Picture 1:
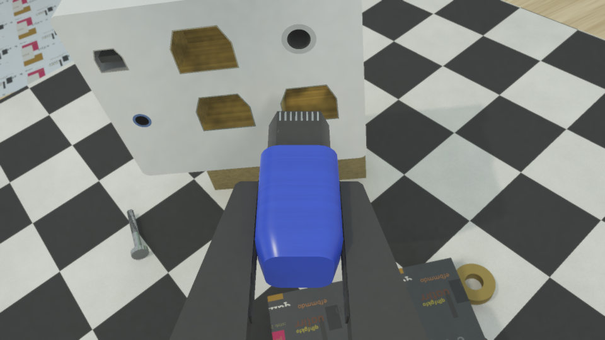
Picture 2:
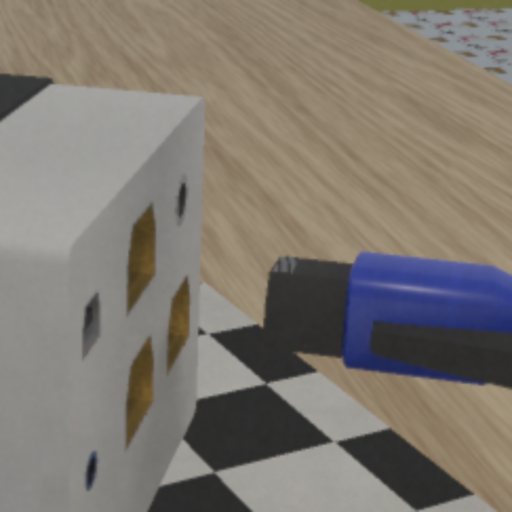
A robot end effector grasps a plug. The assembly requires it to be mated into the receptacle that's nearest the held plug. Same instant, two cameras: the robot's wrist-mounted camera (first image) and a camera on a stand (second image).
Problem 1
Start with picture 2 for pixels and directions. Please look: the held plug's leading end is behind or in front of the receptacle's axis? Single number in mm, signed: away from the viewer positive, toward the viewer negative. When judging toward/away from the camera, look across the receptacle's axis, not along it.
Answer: -5

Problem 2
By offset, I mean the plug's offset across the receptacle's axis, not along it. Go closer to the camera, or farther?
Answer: Farther.

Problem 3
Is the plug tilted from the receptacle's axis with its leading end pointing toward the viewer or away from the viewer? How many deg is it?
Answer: 0°

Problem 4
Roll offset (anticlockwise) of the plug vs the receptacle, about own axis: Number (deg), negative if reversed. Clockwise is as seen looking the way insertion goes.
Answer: -8
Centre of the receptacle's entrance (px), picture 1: (309,104)
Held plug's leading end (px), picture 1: (299,128)
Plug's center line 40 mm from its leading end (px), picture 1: (299,250)
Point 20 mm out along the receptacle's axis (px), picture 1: (309,150)
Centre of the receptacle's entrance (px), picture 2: (178,321)
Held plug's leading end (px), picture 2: (272,298)
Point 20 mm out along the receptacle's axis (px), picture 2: (280,334)
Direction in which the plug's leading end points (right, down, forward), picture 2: [-0.97, -0.10, 0.22]
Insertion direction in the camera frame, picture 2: [-0.97, -0.09, 0.22]
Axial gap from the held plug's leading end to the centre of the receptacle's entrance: 18 mm
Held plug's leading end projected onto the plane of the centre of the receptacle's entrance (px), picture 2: (177,287)
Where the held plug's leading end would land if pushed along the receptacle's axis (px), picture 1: (299,86)
